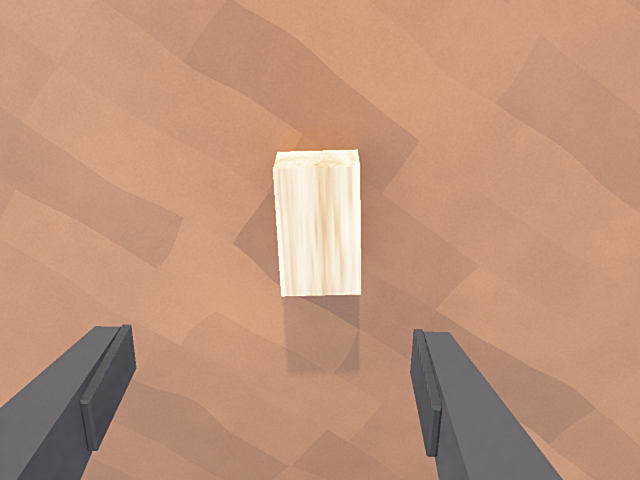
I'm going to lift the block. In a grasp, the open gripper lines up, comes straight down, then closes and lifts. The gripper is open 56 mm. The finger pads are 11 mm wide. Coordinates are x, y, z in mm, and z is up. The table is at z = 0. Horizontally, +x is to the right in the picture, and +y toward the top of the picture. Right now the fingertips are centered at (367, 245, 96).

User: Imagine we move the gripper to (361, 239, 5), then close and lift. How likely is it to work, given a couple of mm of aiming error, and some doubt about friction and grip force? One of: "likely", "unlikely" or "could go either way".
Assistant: could go either way
